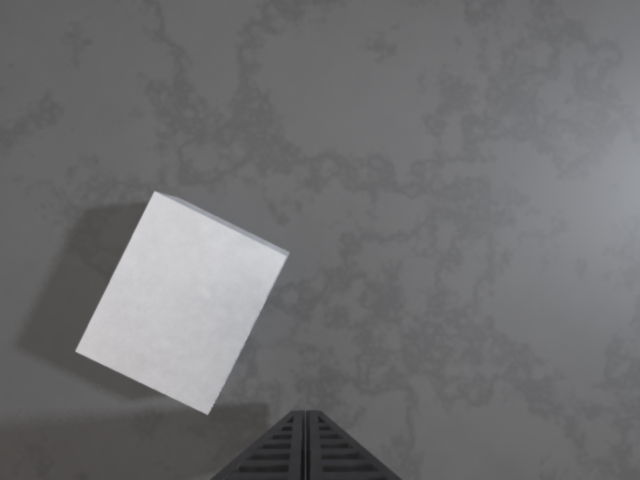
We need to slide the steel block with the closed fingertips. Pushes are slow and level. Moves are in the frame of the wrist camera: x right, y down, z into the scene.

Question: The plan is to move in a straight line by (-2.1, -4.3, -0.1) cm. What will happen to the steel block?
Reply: It slides, and turns counterclockwise by about 25° (seen from above).

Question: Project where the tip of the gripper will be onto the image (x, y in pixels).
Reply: (242, 306)

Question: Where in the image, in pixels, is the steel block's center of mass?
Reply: (192, 297)
